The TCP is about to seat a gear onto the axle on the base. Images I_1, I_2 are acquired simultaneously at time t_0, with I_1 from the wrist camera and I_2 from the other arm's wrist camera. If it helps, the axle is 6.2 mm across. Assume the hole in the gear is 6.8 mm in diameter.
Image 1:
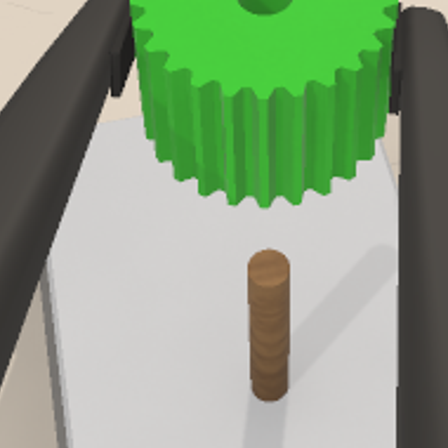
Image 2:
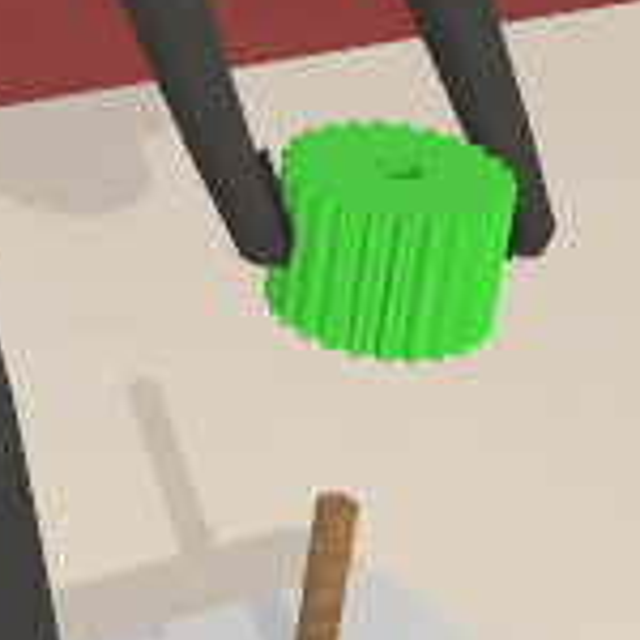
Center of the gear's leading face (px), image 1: (266, 105)
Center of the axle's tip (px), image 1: (268, 267)
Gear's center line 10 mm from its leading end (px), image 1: (265, 54)
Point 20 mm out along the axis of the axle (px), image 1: (267, 186)
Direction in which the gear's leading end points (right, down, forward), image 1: [-0.05, 0.72, 0.69]
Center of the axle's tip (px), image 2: (337, 504)
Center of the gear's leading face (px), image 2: (377, 305)
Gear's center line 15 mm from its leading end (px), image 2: (392, 208)
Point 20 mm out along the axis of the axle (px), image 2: (355, 385)
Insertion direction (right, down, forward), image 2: [-0.07, 0.91, 0.41]
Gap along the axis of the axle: 34 mm
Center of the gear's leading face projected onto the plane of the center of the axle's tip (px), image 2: (345, 514)
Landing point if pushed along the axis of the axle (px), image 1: (268, 252)
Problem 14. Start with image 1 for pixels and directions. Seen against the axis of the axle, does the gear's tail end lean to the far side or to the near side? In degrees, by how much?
0°
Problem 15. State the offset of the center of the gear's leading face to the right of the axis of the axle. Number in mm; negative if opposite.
0
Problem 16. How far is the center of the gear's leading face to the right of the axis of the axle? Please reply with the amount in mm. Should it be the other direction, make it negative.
0
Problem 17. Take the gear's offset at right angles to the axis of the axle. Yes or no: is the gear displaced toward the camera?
No
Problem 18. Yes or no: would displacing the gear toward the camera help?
Yes
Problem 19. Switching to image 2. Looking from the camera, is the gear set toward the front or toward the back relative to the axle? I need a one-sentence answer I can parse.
It is set toward the front.
